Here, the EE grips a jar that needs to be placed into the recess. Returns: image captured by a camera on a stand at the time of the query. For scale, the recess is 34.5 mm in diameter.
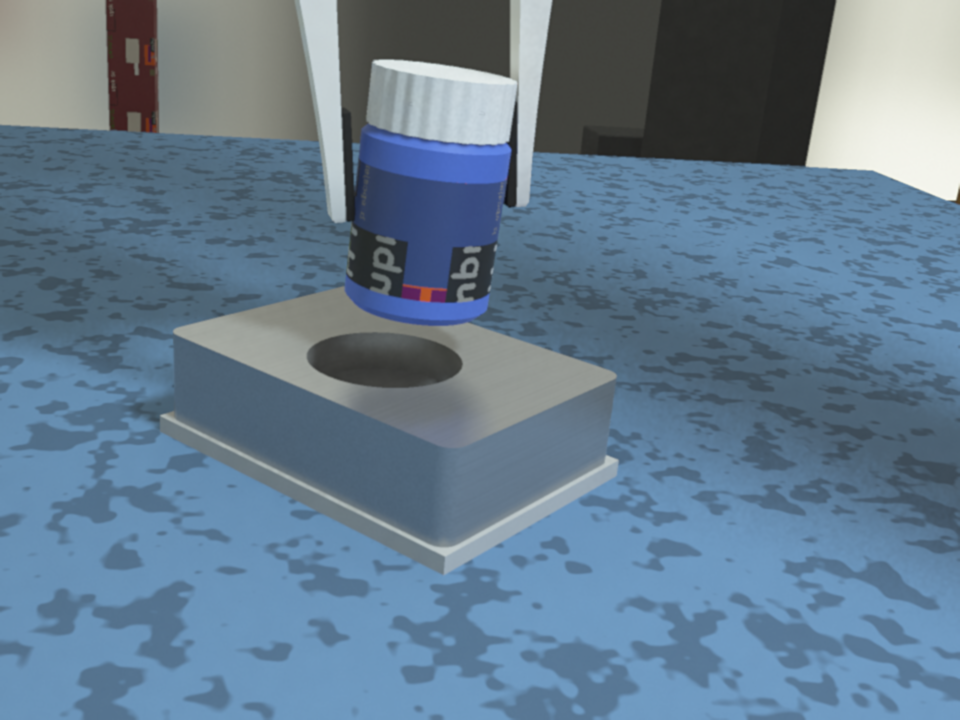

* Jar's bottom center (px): (415,305)
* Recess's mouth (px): (385,358)
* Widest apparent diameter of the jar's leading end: 125 px
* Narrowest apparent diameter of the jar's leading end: 36 px
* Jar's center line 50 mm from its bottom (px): (444,76)
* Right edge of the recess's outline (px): (462,363)
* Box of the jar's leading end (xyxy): [353, 286, 477, 325]
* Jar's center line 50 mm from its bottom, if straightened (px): (430,75)
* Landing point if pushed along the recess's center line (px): (412,351)

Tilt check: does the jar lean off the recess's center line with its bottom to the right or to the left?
Left

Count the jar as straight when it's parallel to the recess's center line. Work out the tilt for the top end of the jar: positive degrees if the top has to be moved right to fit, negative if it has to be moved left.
-3.4°

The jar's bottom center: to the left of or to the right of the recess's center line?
Right

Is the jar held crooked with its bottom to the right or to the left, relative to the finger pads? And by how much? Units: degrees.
Left, 8.6°

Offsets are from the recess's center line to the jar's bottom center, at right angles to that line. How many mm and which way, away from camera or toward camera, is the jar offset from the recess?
5.3 mm away from the camera.

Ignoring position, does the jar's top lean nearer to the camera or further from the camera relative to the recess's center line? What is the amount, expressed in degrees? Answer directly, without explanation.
Further, 1.0°
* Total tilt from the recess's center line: 3.5°
